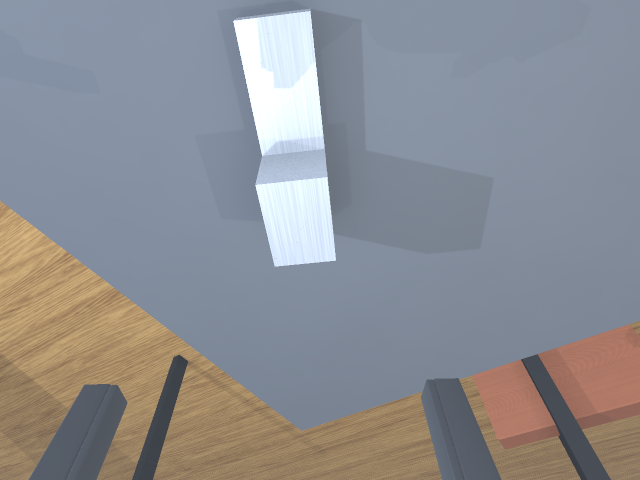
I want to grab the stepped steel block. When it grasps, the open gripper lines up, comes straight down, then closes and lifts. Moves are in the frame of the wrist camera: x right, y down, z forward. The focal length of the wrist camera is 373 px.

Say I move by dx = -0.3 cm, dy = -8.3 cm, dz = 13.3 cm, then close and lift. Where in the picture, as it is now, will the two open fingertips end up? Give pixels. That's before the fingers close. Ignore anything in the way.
(228, 177) and (361, 177)

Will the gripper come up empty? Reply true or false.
false
